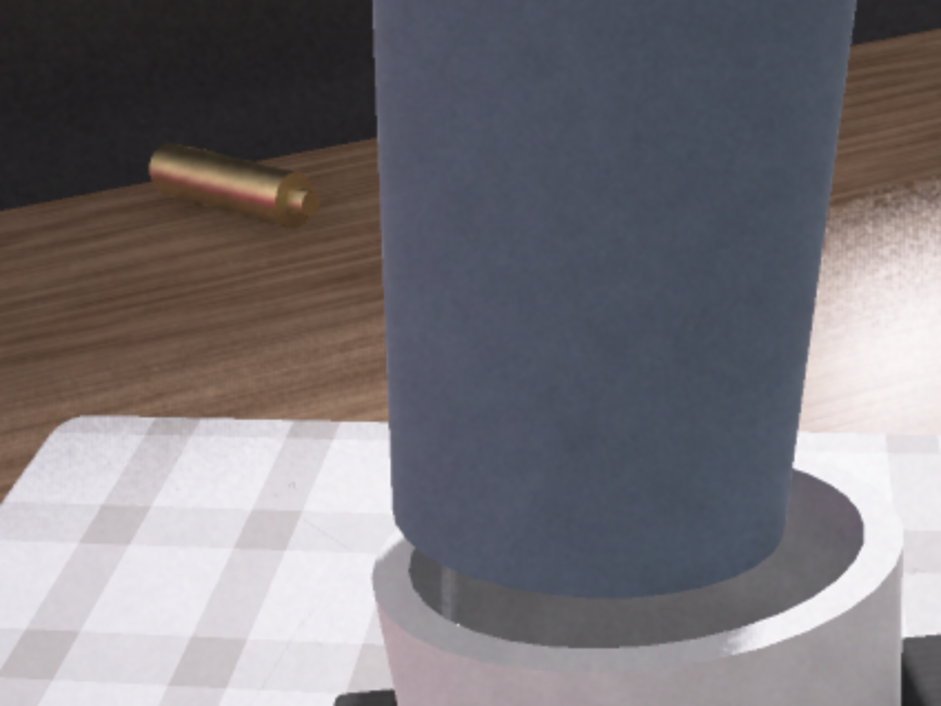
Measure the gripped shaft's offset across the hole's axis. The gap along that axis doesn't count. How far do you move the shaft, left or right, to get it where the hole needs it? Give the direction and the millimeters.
3 mm right
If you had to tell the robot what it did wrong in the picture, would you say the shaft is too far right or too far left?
I'd say it's too far left.
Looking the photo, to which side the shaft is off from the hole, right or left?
Left
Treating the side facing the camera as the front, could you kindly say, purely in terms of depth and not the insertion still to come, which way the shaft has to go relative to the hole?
Toward the front
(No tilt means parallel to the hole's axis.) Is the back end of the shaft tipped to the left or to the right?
right
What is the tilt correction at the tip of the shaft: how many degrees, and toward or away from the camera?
2° toward the camera
